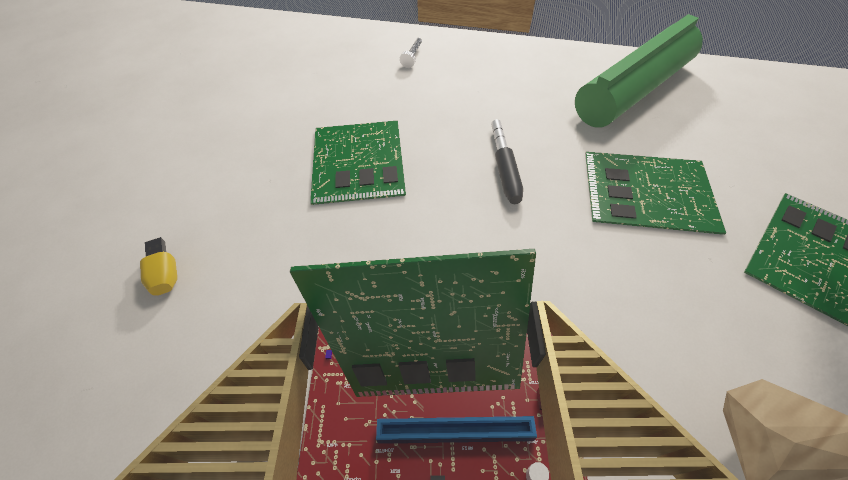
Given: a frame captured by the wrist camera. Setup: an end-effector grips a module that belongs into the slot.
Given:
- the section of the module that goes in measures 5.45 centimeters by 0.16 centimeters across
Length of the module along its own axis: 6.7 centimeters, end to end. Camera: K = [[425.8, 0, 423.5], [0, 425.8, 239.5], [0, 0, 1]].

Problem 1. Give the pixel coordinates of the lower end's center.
(436, 390)
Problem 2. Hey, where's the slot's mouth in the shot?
(455, 427)
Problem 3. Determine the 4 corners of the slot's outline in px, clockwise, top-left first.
(382, 424), (529, 421), (530, 431), (381, 433)
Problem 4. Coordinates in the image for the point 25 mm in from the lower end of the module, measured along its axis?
(429, 354)
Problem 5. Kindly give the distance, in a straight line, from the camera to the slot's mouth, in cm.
17.7 cm
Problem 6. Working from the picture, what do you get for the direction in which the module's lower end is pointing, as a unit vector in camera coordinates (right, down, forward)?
[0.11, 0.68, 0.72]
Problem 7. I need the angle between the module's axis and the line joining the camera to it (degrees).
24
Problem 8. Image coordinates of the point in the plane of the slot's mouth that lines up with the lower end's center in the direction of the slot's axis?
(437, 414)
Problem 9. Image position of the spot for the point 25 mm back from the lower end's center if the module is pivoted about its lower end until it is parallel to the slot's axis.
(436, 363)
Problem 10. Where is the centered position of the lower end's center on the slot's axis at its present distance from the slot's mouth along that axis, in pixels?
(458, 406)
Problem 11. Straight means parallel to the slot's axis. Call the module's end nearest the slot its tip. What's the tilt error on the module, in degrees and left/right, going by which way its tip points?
5° right
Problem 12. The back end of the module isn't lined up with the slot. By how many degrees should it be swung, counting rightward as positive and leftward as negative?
+5°
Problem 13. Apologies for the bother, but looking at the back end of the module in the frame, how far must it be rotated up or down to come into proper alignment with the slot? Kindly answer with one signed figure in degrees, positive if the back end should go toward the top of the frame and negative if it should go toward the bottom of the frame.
-7°
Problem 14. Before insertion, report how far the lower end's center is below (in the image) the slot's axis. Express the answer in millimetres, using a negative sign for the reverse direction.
-5.0
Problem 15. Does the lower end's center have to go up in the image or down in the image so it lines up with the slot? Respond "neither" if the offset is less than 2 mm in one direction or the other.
down
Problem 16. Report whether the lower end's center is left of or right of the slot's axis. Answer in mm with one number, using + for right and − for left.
-7.0
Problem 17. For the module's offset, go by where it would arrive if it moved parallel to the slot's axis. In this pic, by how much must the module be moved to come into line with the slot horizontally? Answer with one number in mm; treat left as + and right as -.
-7.0 mm
